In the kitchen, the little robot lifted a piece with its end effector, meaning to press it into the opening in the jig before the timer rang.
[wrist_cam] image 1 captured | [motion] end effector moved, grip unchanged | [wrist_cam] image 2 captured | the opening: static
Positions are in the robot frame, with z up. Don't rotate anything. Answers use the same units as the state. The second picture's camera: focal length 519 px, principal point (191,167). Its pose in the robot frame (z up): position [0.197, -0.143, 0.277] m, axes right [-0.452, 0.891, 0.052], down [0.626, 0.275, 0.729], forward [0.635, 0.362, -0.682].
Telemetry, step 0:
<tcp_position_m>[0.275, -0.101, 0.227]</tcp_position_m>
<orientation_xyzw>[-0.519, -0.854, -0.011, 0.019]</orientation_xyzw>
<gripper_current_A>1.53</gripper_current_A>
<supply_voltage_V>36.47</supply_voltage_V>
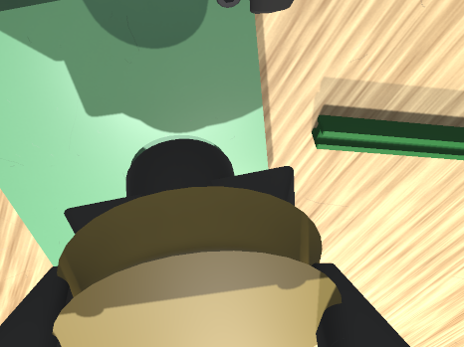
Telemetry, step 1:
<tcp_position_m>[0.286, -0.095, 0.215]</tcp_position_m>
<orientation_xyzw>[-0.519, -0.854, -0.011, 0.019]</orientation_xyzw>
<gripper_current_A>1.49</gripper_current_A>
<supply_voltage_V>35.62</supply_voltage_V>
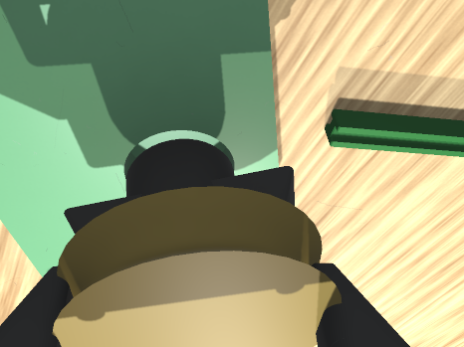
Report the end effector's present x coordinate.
0.286 m
